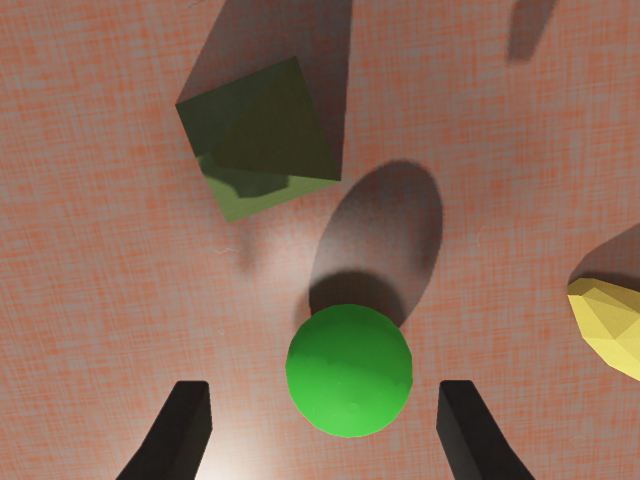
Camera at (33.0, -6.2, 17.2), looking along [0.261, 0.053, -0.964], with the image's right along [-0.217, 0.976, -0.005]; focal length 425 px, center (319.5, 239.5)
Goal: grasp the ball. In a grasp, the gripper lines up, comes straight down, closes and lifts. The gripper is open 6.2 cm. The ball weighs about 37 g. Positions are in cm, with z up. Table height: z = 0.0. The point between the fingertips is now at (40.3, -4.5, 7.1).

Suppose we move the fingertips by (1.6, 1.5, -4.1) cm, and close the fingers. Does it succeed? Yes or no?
Yes
